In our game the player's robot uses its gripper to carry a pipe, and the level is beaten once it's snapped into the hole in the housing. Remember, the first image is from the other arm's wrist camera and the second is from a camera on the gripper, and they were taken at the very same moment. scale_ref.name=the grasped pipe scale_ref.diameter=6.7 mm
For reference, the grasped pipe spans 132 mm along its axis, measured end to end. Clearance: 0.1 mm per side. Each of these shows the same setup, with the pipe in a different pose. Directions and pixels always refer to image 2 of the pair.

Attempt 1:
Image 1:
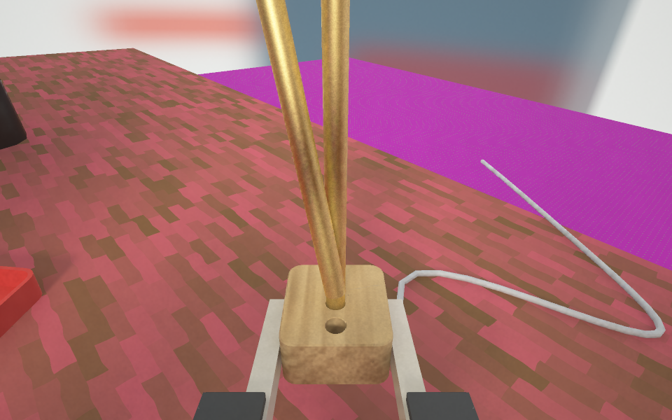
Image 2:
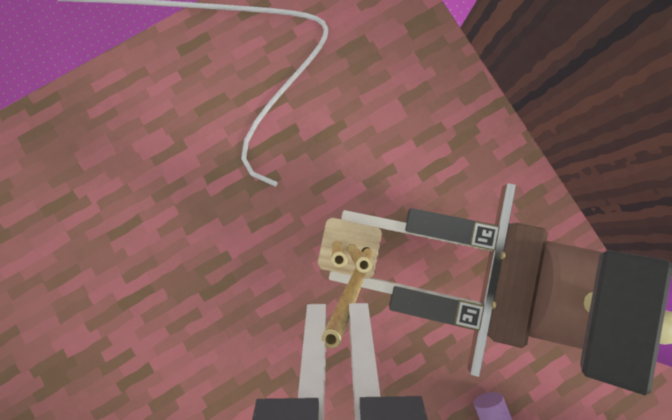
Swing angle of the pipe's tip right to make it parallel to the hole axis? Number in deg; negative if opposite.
-10
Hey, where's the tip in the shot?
(368, 253)
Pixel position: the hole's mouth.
(366, 251)
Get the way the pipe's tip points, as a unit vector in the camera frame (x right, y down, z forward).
[0.18, -0.11, 0.98]
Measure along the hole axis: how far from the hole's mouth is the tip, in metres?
0.0145 m

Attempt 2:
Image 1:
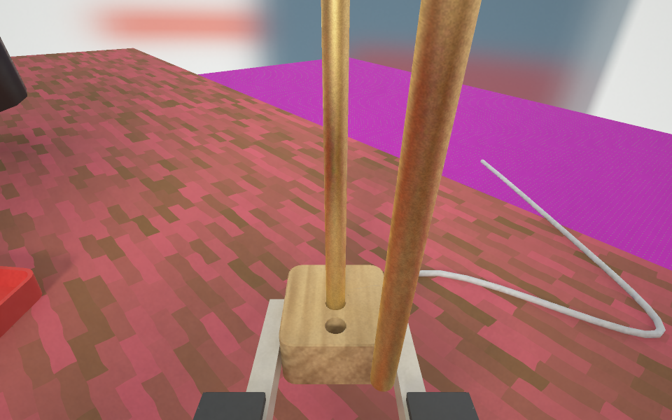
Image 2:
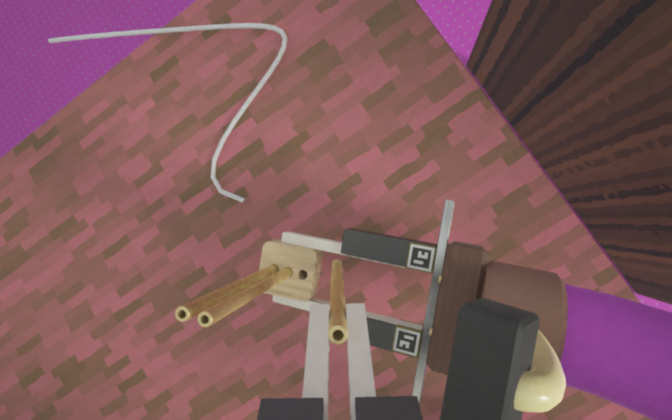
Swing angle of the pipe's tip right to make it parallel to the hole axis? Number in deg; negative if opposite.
11
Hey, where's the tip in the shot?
(336, 264)
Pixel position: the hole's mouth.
(302, 274)
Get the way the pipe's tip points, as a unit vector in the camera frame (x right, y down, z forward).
[0.00, -0.04, 1.00]
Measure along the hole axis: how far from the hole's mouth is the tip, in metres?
0.0043 m

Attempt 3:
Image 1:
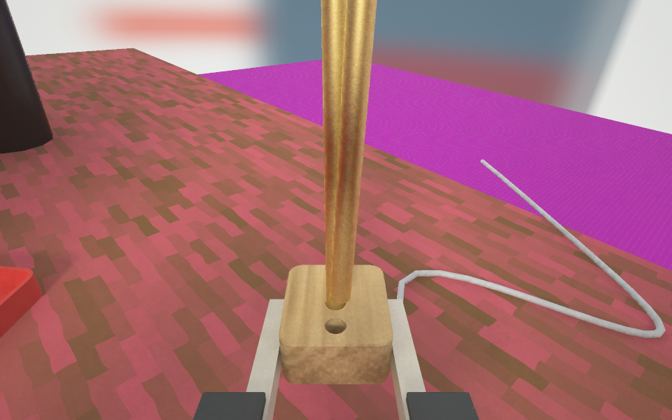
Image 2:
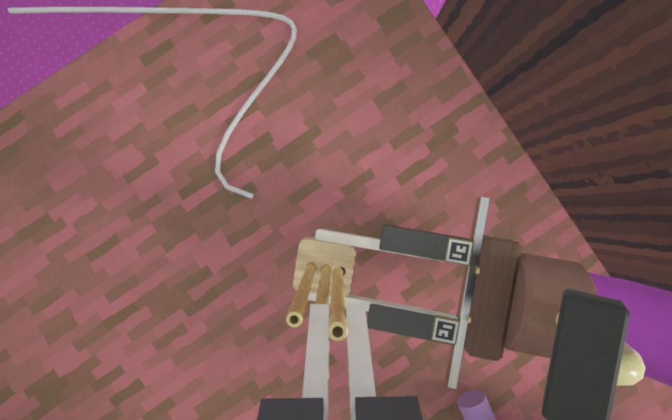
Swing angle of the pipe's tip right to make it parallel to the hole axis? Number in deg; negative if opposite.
0
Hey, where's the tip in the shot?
(337, 272)
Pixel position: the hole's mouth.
(340, 271)
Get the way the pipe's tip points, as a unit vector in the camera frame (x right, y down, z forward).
[0.01, 0.01, 1.00]
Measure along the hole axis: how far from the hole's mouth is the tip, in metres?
0.0106 m

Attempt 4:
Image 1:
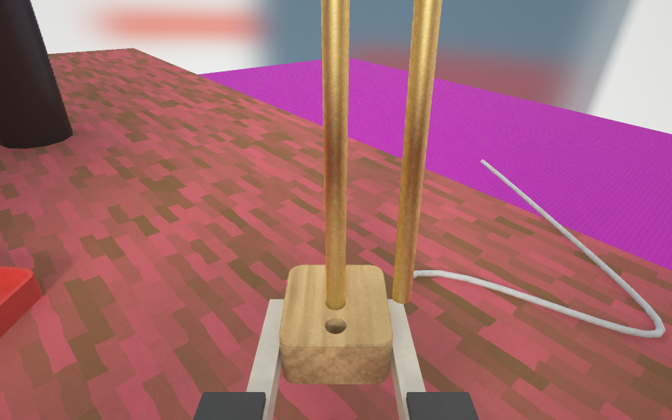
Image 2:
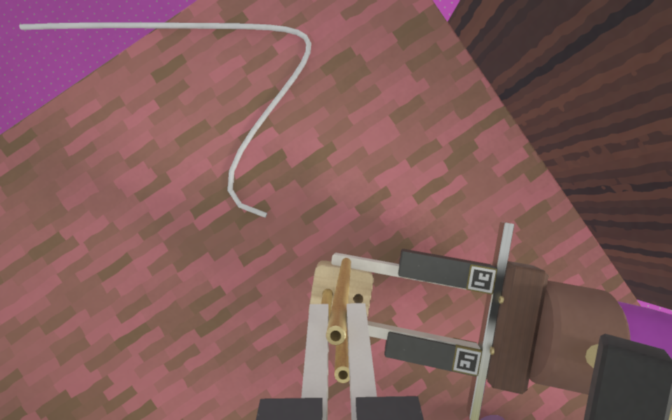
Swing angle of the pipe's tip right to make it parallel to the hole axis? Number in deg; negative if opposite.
-2
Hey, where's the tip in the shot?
(346, 262)
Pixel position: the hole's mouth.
(358, 298)
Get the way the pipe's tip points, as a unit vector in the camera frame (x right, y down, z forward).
[0.05, -0.05, 1.00]
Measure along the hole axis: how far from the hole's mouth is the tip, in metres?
0.0011 m
